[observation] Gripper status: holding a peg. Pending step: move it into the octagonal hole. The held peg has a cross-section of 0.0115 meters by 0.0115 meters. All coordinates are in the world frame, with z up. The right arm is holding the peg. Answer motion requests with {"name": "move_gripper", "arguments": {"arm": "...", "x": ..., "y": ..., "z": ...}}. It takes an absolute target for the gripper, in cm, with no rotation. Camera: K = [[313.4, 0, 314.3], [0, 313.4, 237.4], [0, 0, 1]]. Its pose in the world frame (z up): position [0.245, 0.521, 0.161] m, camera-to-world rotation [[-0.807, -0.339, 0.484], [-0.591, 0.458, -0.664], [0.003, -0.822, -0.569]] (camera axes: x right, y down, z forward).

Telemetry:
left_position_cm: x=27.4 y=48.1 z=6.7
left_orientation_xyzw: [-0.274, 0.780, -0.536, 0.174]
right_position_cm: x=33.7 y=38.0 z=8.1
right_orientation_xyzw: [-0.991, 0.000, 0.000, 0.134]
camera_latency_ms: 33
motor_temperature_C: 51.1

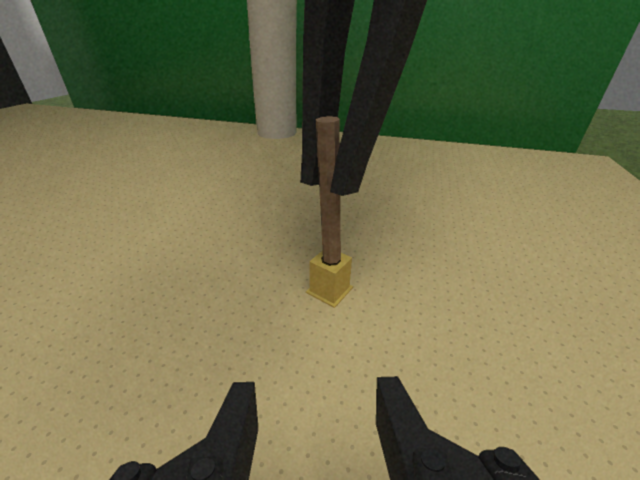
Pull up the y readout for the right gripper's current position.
38.0
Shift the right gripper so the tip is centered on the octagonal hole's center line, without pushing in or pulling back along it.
{"name": "move_gripper", "arguments": {"arm": "right", "x": 33.7, "y": 38.1, "z": 8.1}}
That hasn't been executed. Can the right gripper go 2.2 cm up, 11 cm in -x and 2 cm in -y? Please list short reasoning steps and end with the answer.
Now at x=33.7 y=38.0 z=8.1
Move by x=-11.0 y=-2.0 z=2.2
x: 33.7 - 11.0 = 22.7
y: 38.0 - 2.0 = 36.0
z: 8.1 + 2.2 = 10.3
Answer: {"name": "move_gripper", "arguments": {"arm": "right", "x": 22.7, "y": 36.0, "z": 10.3}}
